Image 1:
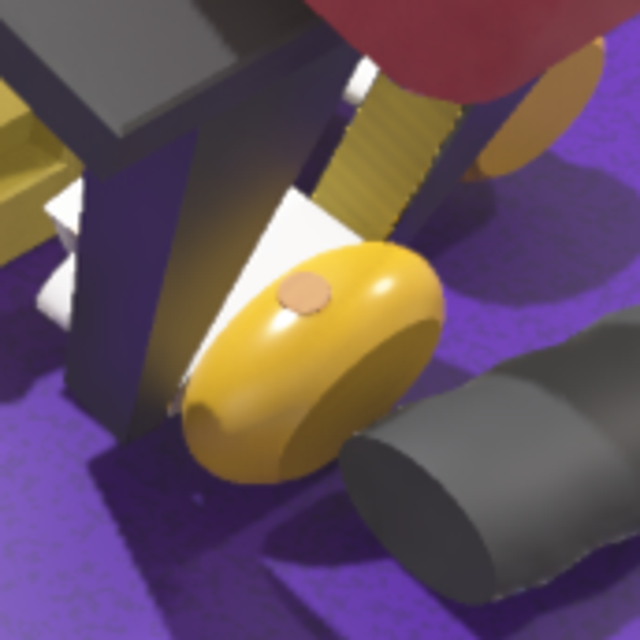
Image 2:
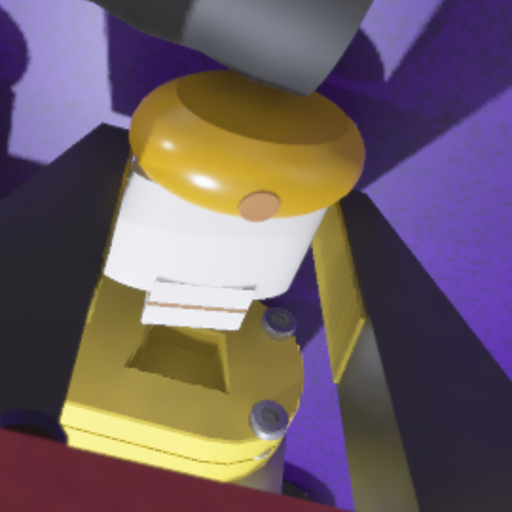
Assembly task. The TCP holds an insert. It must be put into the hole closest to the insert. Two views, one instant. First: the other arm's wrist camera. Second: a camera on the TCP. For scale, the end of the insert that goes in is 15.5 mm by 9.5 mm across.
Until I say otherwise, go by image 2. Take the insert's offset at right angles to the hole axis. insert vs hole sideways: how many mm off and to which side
2.1 mm, left

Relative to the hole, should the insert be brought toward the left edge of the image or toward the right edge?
It should be brought toward the right edge.

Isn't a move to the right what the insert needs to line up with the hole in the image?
Yes

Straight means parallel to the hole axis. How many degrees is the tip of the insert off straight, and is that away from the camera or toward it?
4°, toward the camera

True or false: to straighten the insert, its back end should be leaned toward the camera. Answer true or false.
true

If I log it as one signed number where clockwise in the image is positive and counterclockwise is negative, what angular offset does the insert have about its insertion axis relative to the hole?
-16°

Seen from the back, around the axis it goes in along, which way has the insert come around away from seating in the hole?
Counterclockwise

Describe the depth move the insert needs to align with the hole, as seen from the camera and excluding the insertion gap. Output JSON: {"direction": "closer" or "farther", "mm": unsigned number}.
{"direction": "closer", "mm": 2.3}

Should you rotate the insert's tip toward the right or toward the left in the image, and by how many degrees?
Toward the right, 2°
